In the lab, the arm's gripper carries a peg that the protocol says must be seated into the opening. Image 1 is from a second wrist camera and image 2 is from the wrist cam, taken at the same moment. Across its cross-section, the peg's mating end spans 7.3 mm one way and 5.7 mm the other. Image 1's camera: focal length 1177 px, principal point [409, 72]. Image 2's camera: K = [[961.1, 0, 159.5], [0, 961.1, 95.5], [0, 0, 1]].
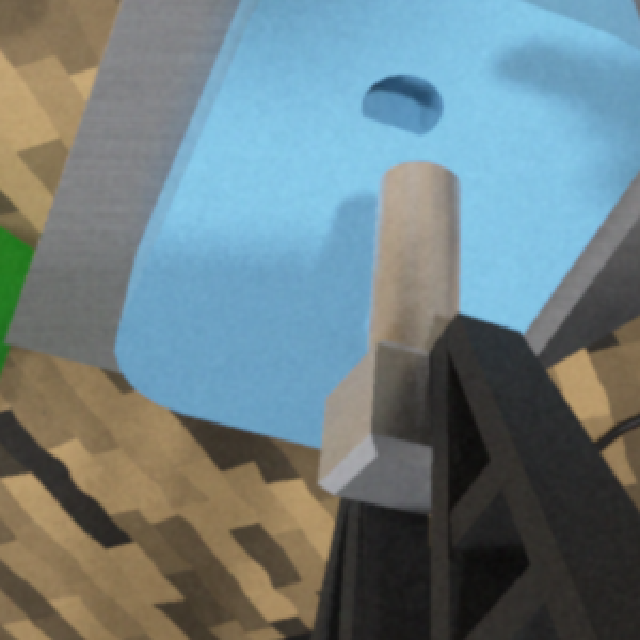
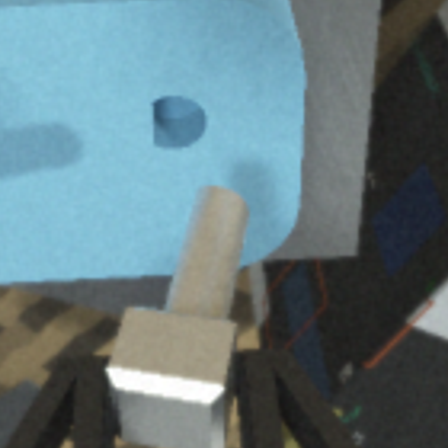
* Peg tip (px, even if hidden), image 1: [420, 182]
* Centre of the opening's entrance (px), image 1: [402, 107]
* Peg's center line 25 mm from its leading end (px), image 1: [408, 456]
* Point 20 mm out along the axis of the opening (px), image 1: [405, 245]
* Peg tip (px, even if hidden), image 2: [217, 207]
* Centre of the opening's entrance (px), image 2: [173, 123]
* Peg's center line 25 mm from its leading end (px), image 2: [170, 400]
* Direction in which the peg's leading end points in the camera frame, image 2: [0.21, -0.60, 0.77]
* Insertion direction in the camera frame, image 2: [-0.02, -0.58, 0.82]
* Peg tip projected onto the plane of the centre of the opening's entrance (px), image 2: [208, 118]
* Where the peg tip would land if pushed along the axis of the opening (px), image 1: [415, 74]
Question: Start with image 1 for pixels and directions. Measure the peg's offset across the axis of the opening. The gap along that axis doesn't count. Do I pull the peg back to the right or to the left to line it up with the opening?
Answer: left
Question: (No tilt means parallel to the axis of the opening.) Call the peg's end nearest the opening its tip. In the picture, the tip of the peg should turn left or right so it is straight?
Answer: left
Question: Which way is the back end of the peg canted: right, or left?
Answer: It's canted left.
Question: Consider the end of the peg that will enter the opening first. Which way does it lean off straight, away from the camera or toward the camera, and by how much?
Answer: Toward the camera, 13°
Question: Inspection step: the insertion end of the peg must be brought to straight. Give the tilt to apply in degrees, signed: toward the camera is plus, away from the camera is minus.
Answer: -13°
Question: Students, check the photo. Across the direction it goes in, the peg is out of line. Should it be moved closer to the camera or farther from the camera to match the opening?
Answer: Farther
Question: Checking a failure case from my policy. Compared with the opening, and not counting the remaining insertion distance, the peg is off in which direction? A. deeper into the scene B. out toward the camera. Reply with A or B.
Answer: B
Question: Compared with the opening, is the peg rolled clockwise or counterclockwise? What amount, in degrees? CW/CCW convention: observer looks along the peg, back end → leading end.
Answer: Clockwise, 1°
